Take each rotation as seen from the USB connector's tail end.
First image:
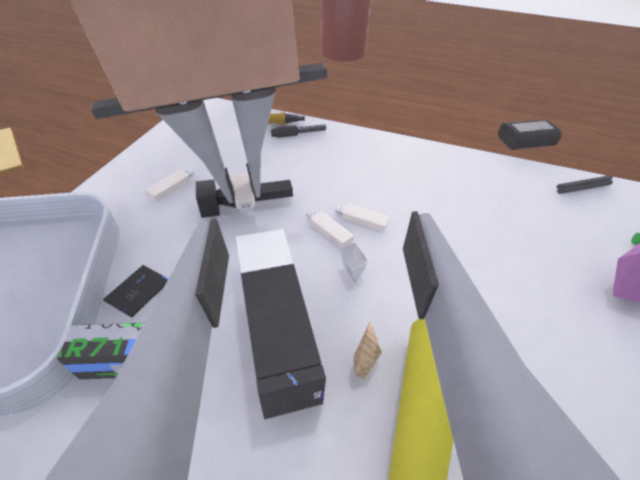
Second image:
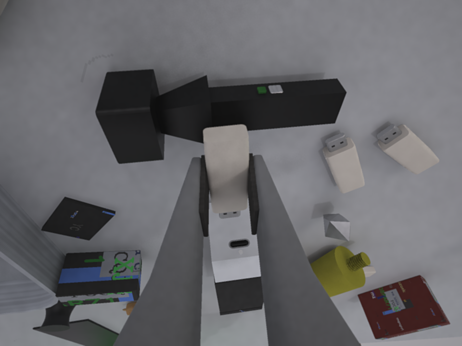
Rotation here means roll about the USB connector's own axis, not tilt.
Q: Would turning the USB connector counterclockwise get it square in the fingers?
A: no
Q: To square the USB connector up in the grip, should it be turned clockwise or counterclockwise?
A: clockwise
